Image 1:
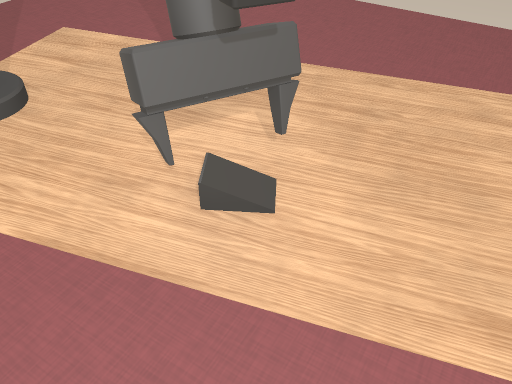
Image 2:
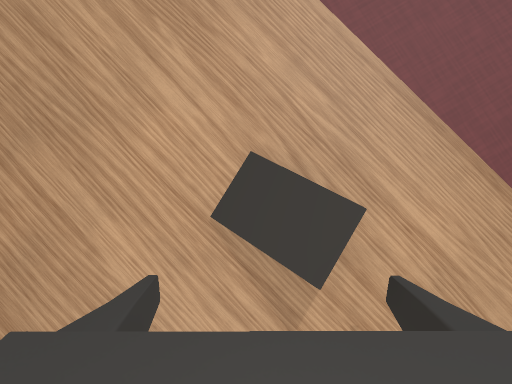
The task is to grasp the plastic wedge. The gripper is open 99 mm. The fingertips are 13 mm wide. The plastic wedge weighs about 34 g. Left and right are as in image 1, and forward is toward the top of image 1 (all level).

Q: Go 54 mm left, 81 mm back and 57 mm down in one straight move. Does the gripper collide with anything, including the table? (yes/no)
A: yes
